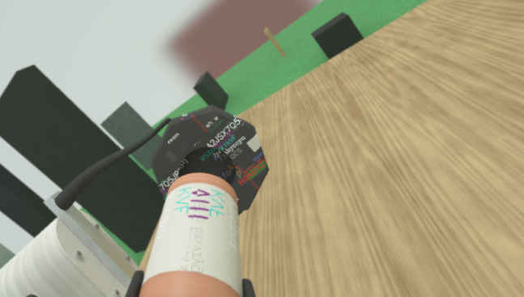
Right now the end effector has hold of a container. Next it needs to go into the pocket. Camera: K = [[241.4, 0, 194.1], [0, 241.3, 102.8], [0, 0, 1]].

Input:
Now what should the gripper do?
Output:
Tilt the container's tail end 6° right and 21° to the near side, pivoting on its leading end. Shift the container 3 mm right. Then guide it straight in.
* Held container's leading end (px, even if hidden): [202, 196]
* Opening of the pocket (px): [207, 175]
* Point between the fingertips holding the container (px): [192, 281]
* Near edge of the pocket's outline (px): [206, 146]
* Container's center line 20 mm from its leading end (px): [198, 230]
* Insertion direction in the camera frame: [0.03, -0.09, 1.00]
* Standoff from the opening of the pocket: 30 mm
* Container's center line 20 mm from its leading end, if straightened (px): [202, 217]
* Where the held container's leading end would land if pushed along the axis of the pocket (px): [202, 175]
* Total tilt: 21°
